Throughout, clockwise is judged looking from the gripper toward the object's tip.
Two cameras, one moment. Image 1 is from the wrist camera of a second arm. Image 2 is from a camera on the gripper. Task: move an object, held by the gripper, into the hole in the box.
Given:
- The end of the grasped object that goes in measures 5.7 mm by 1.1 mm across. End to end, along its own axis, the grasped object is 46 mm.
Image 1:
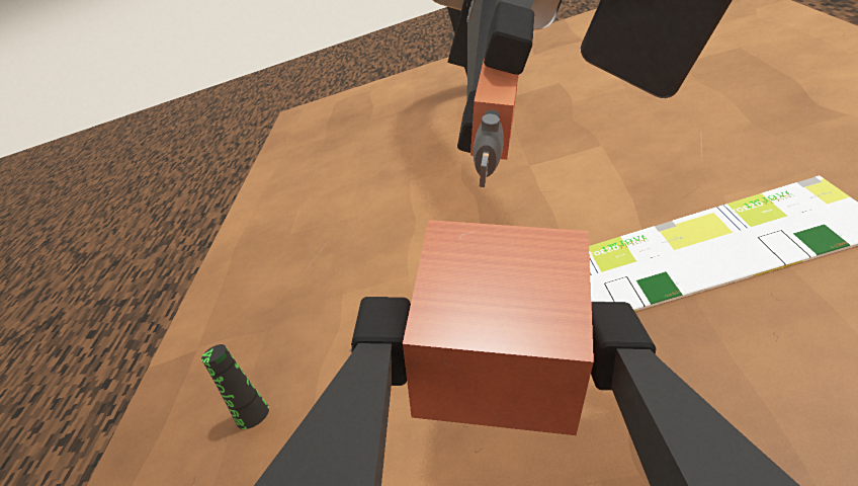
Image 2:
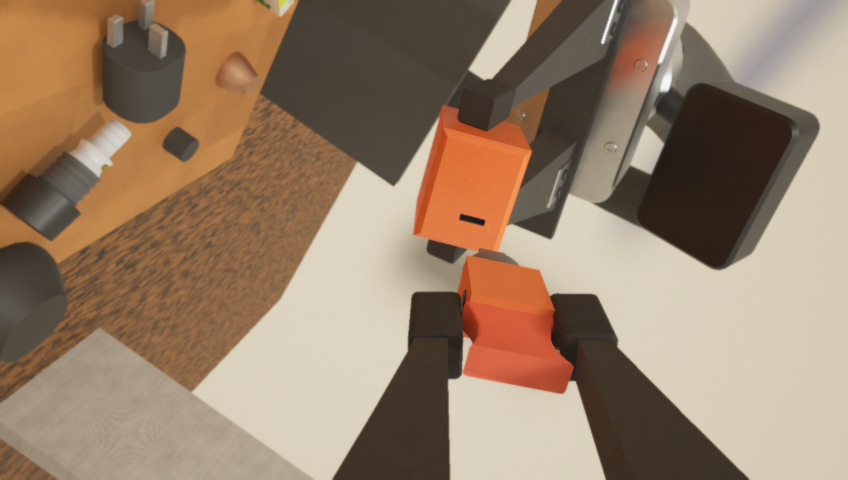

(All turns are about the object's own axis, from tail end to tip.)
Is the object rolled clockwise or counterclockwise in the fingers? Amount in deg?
clockwise, 12°
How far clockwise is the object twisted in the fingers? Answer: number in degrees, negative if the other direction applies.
12
